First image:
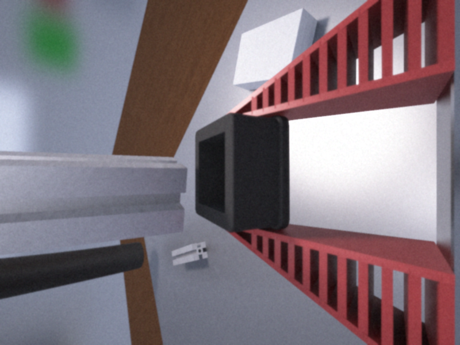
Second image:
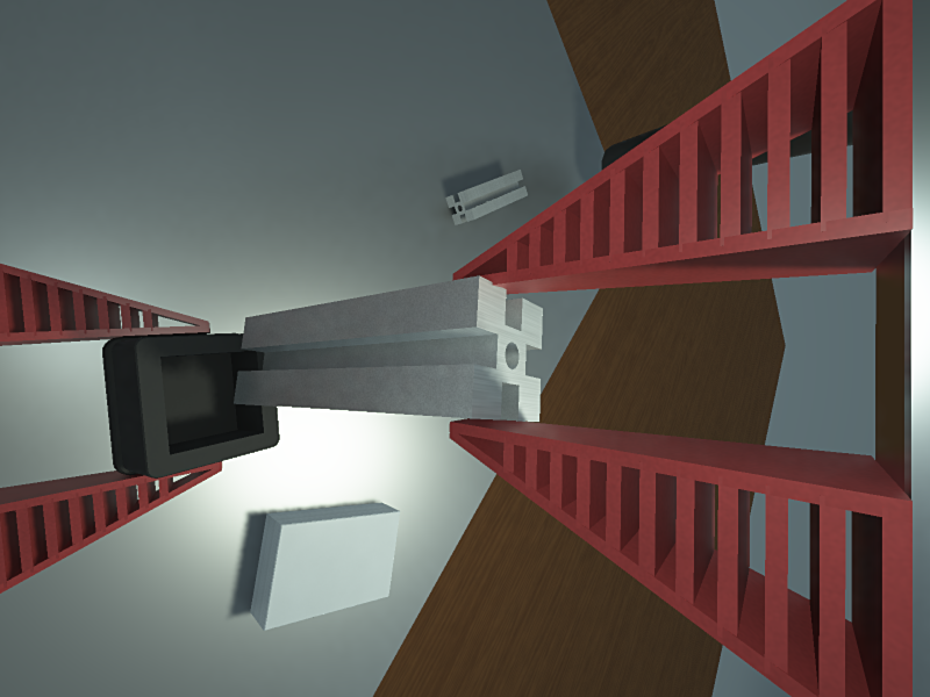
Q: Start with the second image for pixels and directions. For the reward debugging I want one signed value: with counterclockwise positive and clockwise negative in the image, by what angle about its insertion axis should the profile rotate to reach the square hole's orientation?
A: 12.8°
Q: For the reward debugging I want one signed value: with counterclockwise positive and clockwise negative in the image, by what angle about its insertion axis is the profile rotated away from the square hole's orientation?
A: -12.8°
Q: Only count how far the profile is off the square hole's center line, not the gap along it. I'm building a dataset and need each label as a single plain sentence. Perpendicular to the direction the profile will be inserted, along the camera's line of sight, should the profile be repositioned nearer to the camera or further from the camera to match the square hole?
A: It should be repositioned nearer to the camera.
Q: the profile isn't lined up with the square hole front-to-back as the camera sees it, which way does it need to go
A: forward, toward the camera
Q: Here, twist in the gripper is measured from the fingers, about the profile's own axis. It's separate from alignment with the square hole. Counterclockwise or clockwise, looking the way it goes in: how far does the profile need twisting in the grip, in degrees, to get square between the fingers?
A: counterclockwise, 7.6 degrees
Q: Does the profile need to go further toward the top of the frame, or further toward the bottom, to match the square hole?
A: Further toward the bottom
